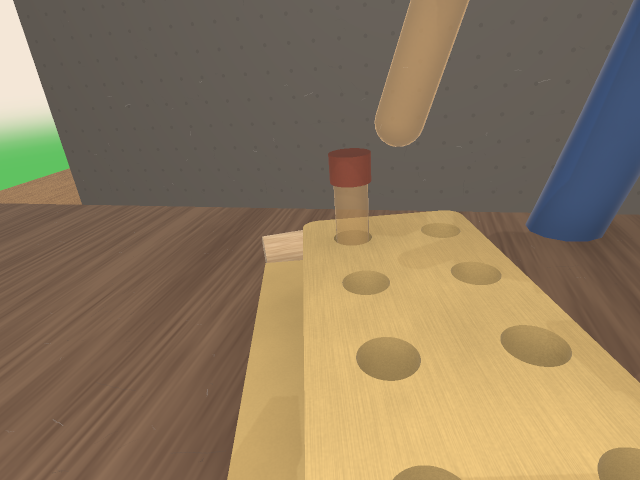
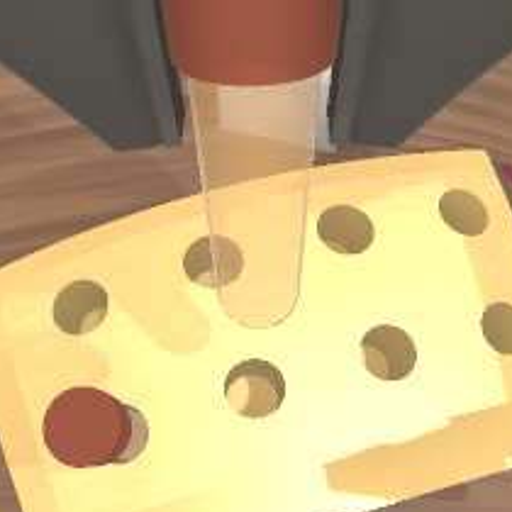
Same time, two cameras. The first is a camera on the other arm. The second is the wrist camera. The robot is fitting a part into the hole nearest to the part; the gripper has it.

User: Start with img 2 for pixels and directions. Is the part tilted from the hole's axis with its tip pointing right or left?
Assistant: right
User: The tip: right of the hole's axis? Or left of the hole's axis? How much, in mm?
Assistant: 0.9 mm left
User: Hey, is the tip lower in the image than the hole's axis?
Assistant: no
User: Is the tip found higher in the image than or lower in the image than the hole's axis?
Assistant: higher
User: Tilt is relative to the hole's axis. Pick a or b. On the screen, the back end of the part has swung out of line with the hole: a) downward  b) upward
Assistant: b
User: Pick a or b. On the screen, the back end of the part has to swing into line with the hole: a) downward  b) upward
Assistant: a
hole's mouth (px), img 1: (365, 282)
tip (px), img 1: (391, 145)
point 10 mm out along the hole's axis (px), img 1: (365, 258)
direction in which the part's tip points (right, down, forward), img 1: [-0.25, 0.87, 0.43]
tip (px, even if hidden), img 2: (259, 311)
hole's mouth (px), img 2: (254, 388)
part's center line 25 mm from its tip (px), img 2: (257, 228)
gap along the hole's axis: 50.2 mm
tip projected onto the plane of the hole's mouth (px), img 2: (251, 357)
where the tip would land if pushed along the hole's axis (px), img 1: (391, 282)
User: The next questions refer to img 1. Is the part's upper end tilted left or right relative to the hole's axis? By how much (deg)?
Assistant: 18° right
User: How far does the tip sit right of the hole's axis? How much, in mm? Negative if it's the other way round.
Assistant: 9.2
